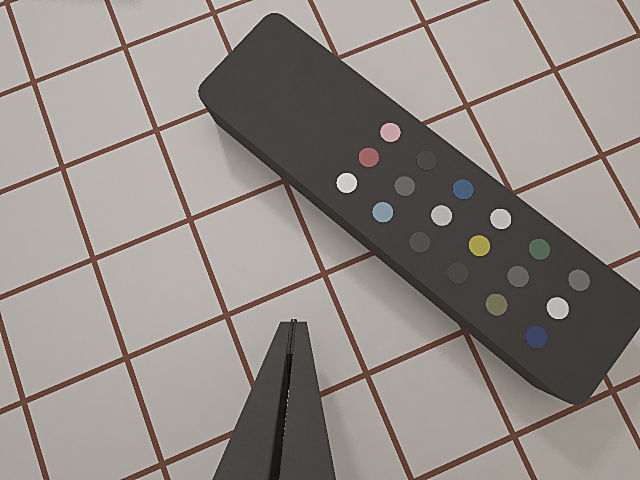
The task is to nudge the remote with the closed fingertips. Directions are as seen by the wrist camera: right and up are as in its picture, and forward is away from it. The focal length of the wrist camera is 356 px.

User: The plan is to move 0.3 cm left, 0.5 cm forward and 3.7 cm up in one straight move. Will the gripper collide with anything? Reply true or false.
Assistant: false

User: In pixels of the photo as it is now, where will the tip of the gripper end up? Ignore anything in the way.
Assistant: (286, 229)
